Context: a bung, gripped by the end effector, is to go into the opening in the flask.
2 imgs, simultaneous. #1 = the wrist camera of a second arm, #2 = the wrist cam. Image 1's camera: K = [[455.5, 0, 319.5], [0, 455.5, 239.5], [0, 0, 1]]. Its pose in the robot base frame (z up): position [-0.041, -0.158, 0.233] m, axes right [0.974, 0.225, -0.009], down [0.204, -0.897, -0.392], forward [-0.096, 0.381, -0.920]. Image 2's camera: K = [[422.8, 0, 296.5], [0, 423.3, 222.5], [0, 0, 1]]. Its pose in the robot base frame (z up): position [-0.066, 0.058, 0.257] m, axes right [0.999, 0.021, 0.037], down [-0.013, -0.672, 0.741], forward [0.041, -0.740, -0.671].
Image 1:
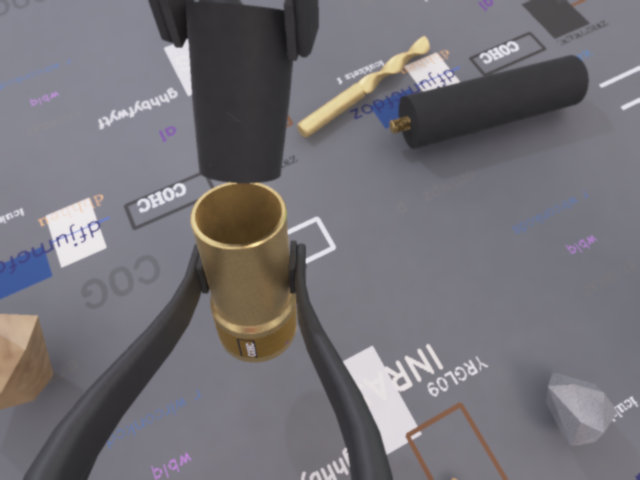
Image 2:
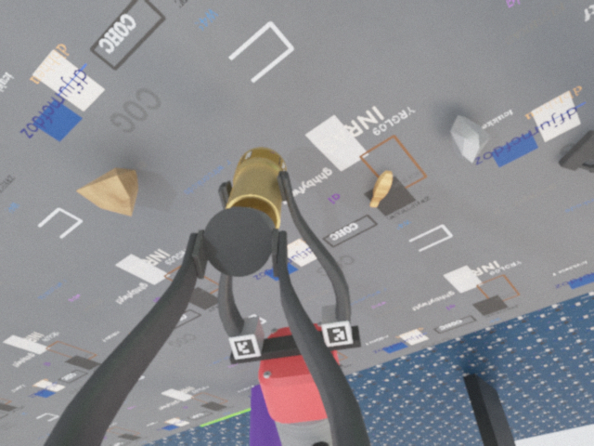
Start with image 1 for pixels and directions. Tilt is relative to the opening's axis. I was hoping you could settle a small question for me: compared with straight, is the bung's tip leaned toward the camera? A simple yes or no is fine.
Yes
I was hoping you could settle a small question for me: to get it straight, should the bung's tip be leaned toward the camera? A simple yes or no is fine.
No
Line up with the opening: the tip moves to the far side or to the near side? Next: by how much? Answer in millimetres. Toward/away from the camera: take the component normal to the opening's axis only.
0.6 mm to the near side
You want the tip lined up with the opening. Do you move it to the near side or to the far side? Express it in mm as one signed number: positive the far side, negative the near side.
-0.6
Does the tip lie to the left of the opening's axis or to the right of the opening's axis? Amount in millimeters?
2.3 mm right
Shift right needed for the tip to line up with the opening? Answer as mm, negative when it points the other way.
-2.3
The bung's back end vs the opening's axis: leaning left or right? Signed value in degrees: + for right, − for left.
9
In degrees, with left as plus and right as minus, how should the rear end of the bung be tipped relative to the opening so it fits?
+9°
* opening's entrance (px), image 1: (238, 211)
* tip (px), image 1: (240, 172)
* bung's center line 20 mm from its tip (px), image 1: (241, 98)
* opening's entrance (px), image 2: (251, 220)
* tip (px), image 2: (252, 233)
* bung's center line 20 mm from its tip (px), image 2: (246, 236)
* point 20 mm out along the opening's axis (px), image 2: (247, 241)
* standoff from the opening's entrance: 14.8 mm
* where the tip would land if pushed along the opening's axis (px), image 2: (255, 218)
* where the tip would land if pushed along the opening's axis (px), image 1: (246, 209)
